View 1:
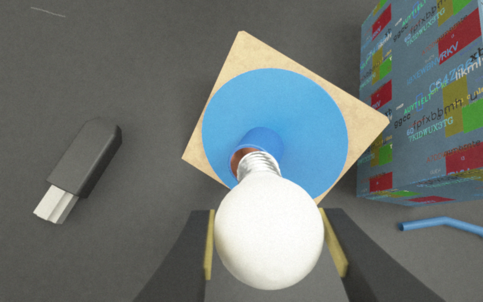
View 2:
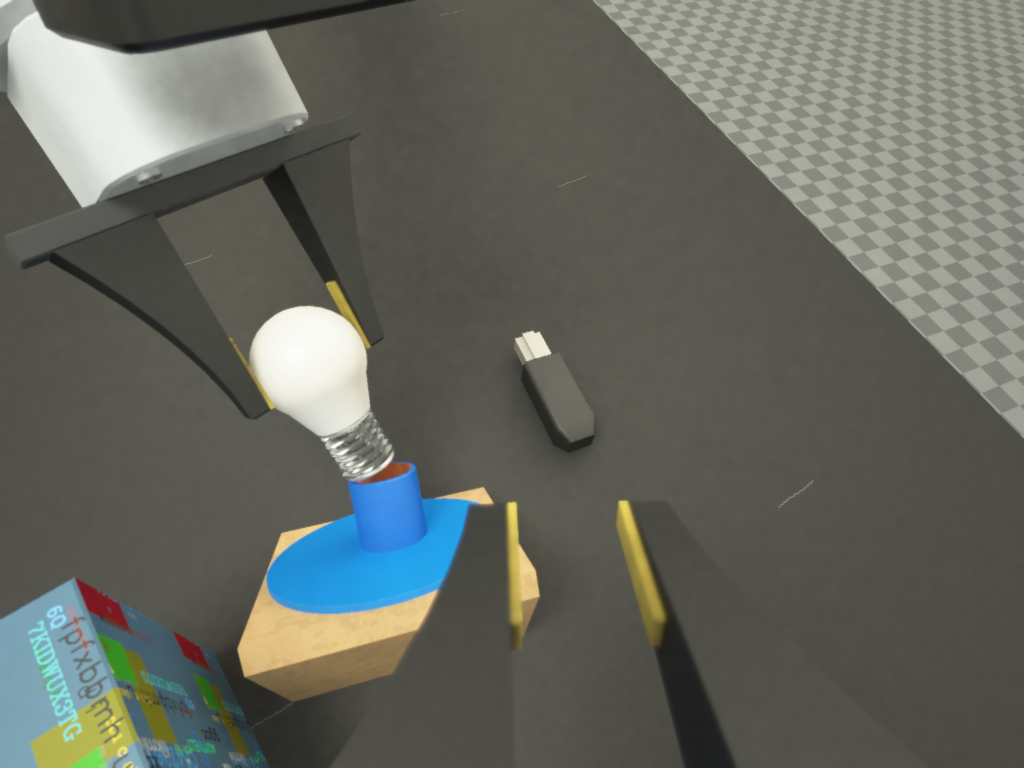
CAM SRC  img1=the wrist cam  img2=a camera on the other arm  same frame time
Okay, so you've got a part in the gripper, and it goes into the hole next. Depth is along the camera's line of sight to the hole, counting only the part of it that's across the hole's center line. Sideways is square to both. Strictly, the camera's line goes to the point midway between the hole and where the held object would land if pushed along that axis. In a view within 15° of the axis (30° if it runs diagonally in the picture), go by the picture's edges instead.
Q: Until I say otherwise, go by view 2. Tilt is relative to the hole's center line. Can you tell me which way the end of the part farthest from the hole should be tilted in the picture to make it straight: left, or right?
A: Right
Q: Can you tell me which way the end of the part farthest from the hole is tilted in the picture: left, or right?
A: Left
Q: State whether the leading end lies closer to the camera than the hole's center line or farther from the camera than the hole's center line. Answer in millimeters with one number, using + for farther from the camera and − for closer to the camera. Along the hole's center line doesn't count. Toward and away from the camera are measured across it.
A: -3.4
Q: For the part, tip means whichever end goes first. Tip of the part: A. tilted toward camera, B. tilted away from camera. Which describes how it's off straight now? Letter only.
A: B
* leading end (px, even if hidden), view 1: (257, 168)
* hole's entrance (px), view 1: (250, 167)
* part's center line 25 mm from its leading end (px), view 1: (263, 206)
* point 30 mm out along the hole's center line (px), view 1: (226, 208)
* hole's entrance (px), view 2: (381, 472)
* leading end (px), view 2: (370, 465)
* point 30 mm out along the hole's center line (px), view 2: (363, 378)
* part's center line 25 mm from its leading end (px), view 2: (329, 396)
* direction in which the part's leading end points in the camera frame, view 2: [0.39, 0.85, 0.36]
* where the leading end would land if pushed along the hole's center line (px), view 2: (373, 477)
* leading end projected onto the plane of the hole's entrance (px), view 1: (260, 164)
